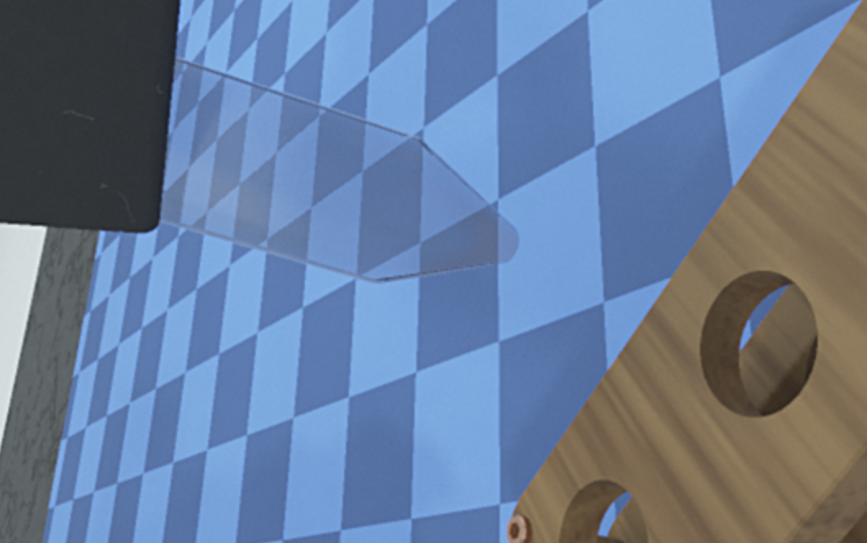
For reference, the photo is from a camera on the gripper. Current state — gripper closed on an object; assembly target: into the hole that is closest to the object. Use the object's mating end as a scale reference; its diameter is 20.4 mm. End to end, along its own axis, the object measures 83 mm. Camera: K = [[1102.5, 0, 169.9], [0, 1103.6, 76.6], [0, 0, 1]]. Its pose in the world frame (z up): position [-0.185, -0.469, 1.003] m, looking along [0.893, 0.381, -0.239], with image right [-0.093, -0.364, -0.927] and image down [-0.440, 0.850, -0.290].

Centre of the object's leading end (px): (507, 244)
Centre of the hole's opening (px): (755, 342)
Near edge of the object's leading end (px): (518, 247)
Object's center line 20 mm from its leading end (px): (381, 205)
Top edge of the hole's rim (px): (773, 271)
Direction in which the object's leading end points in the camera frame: [0.92, 0.30, 0.25]
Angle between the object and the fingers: 70.7°
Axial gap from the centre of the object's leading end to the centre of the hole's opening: 40.1 mm
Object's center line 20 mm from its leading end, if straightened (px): (379, 206)
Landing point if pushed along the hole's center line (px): (741, 314)

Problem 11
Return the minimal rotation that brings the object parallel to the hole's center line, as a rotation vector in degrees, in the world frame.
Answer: [-1, 0, 0]

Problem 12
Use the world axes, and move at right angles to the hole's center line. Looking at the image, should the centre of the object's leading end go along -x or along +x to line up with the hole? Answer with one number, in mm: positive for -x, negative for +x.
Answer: 4.9

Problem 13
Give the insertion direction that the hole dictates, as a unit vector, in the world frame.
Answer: [0.00, 0.00, -1.00]

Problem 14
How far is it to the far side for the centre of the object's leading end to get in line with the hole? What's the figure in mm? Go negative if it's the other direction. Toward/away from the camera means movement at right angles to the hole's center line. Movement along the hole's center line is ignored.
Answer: -3.8

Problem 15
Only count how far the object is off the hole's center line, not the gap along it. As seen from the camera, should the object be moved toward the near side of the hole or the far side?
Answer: near
